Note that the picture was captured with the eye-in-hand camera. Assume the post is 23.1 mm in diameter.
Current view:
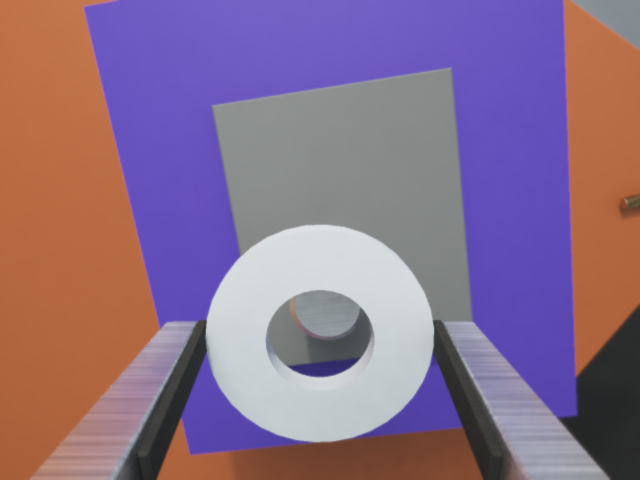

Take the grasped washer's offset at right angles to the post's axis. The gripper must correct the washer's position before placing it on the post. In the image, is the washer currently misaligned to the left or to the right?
To the left

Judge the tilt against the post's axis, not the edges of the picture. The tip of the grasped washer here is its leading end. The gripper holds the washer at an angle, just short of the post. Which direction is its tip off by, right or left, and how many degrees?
Left, 3 degrees

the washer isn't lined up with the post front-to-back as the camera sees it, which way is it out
forward, toward the camera
